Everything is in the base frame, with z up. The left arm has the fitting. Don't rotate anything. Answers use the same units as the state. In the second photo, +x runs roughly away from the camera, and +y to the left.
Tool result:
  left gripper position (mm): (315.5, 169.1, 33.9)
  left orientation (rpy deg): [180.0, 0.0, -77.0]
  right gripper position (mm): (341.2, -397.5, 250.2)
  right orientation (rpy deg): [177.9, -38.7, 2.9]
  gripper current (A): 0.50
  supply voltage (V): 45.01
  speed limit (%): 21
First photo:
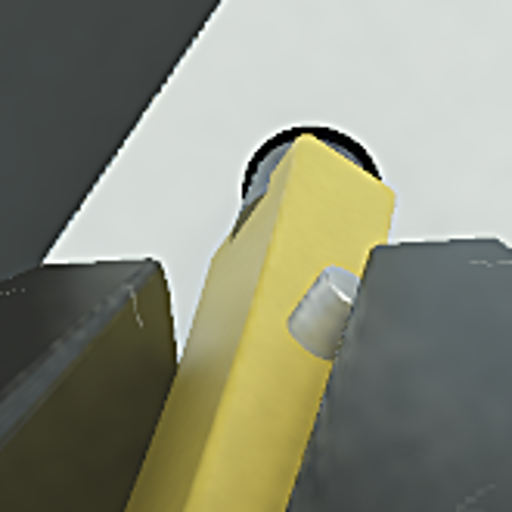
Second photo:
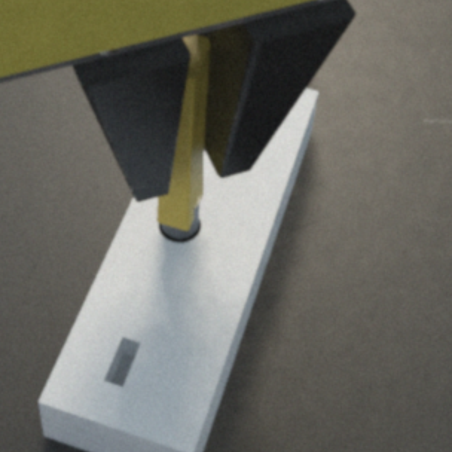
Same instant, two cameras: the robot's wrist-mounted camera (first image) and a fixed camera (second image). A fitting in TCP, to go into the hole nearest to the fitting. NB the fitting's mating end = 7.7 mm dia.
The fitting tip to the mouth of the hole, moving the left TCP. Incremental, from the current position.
(0.0, 0.0, -0.1)
